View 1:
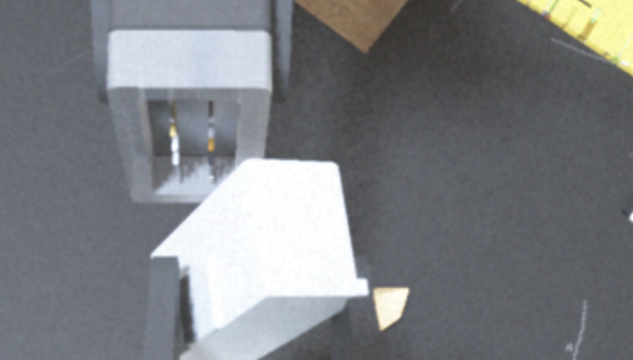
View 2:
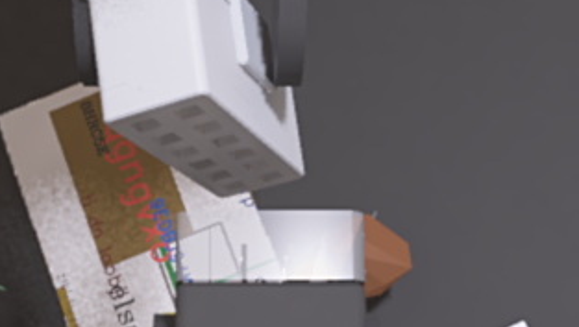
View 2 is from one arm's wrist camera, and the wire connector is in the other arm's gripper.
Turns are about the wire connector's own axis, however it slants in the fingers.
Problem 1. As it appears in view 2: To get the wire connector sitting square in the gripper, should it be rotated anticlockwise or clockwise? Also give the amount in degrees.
Clockwise, 23°
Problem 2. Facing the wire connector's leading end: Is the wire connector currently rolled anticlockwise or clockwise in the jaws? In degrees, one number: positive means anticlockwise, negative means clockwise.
23
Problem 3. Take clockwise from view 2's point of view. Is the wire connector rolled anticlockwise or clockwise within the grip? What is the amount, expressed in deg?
Anticlockwise, 23°
